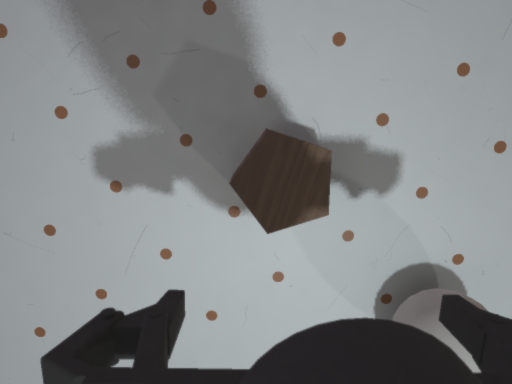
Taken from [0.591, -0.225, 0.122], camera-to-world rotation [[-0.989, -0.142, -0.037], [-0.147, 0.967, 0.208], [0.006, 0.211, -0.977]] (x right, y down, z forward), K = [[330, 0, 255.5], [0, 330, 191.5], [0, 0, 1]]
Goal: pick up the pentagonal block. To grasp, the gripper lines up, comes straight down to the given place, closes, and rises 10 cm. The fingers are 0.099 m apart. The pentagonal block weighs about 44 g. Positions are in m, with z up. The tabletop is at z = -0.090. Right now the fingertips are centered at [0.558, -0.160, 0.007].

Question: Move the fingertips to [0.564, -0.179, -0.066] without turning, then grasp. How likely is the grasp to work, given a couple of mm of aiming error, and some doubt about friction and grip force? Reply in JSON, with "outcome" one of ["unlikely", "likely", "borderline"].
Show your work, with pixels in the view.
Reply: Open fingertips: [202, 205] and [370, 208]
Their height above the table: 0.024 m
Way in: clear.
The fingers overlap it by 0.008 m from their tips.
Width at the pads: 0.049 m
Once gripped, the pads press on it about 20° from head-on.
Weight: about 44 g
Center of mass: [282, 178], 0.016 m horizontally from the middle of where it's gripped
The pads can hold that.
Answer: {"outcome": "likely"}
